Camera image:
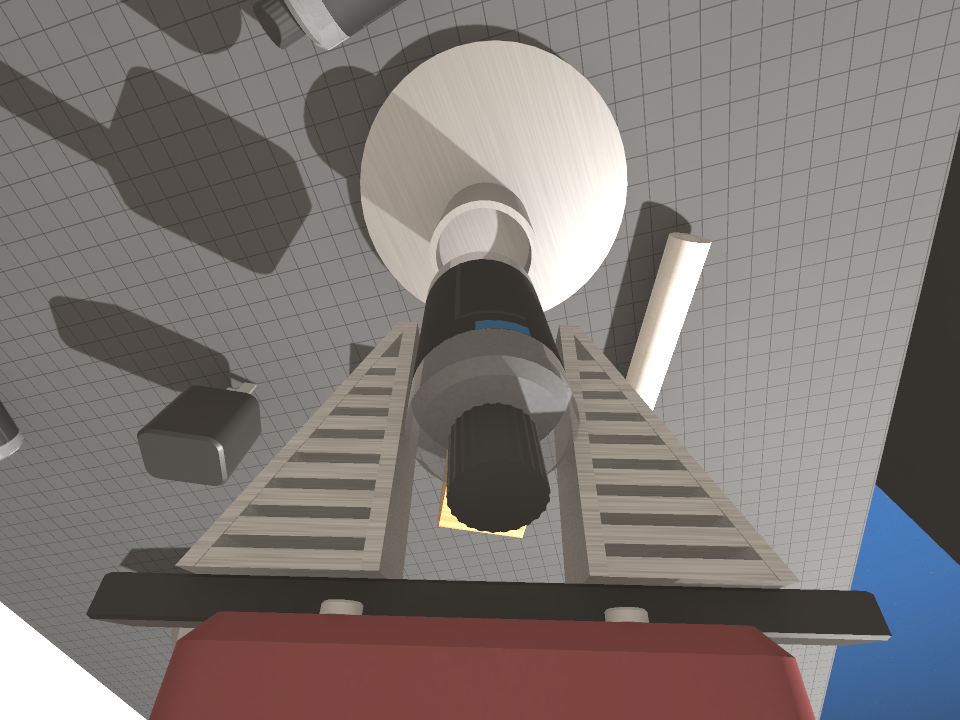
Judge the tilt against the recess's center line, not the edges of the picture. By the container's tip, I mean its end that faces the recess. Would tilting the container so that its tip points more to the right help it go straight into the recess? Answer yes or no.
yes
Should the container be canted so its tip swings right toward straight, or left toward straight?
Right
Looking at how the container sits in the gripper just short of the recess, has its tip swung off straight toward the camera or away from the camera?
Its tip has swung 2° toward the camera.
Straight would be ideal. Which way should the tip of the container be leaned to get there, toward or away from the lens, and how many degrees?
Away from the lens, 2°
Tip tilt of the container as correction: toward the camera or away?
As correction, the tip should be tilted 2° away from the camera.
